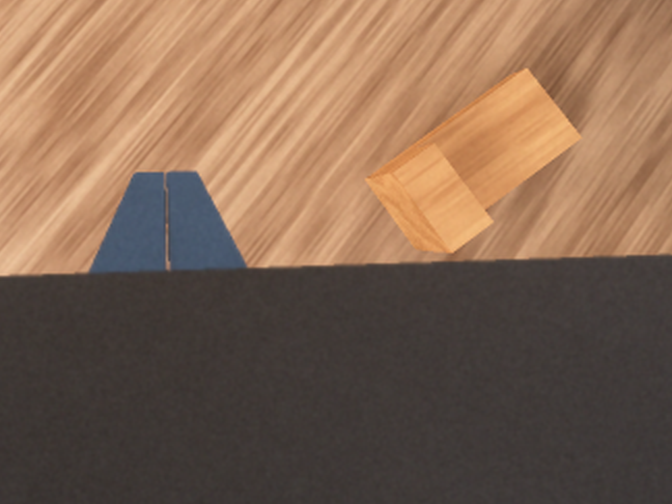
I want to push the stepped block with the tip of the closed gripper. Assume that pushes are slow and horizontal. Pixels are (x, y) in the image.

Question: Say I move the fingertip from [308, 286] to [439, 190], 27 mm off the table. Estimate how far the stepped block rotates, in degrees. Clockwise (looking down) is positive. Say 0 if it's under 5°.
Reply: 0
